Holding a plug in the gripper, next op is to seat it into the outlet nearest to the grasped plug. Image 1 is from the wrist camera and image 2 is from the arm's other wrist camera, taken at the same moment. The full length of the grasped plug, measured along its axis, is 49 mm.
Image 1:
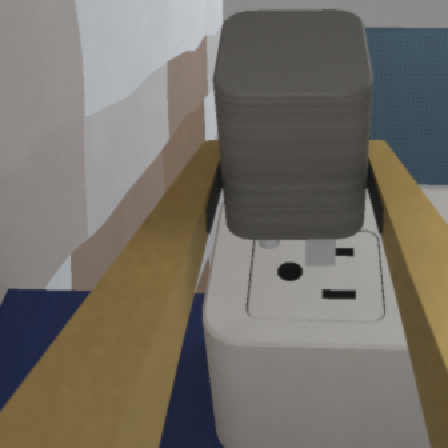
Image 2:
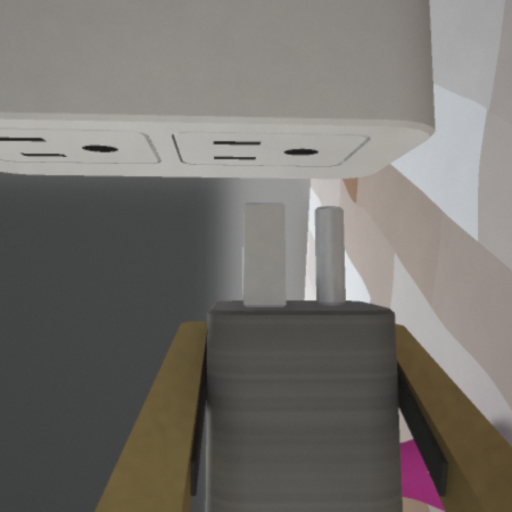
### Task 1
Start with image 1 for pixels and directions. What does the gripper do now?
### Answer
Shift the plug 5 mm to the right. Then push it straight in.
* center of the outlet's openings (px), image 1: x=315, y=272
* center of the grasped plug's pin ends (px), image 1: x=295, y=242
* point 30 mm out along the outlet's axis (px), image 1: x=317, y=170
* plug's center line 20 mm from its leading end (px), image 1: x=294, y=172
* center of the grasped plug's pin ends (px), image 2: x=293, y=207
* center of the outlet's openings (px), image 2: x=266, y=151
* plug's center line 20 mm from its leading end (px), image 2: x=295, y=331
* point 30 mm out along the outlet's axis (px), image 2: x=265, y=336
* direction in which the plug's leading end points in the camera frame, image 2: [0.00, -0.99, 0.16]
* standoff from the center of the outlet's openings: 9 mm
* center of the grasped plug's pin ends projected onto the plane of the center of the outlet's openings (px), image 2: x=293, y=151
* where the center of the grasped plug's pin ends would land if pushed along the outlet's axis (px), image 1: x=295, y=272
